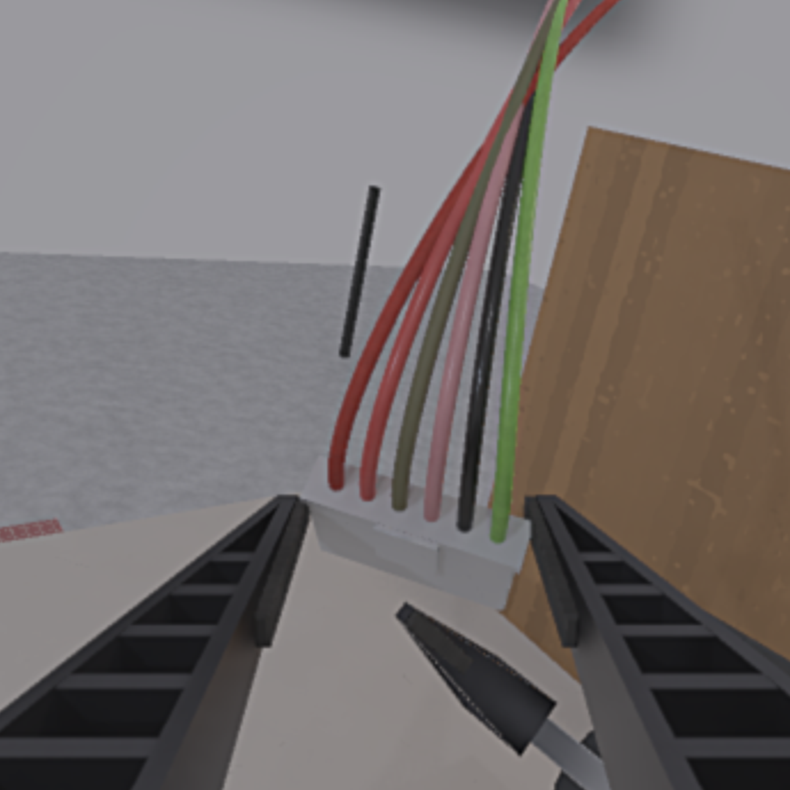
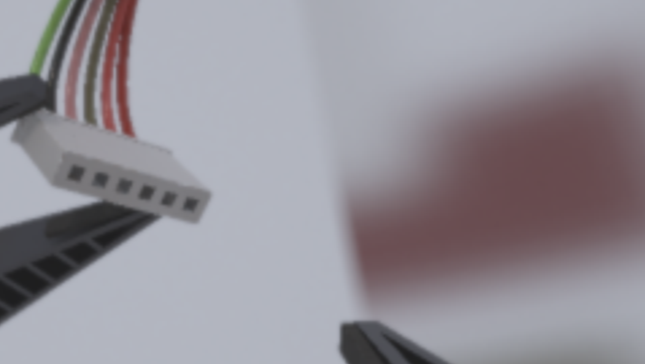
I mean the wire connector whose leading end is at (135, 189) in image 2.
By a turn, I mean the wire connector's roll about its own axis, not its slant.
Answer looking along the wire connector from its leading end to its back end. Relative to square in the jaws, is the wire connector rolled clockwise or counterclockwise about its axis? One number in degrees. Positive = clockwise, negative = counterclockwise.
-19
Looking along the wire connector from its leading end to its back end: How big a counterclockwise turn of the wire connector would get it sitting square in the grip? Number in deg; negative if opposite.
-19
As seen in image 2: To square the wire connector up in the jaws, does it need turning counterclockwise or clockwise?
Clockwise
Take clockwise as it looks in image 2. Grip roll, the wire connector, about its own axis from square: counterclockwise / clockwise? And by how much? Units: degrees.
19° counterclockwise
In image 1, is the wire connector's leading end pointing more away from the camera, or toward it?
Away
